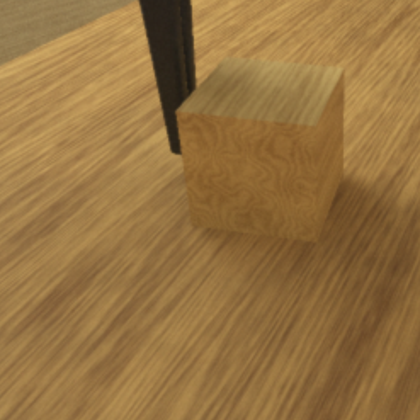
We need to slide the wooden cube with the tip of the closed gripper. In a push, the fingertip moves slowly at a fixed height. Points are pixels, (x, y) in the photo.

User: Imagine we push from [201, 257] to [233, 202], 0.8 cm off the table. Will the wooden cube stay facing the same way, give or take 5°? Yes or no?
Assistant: No
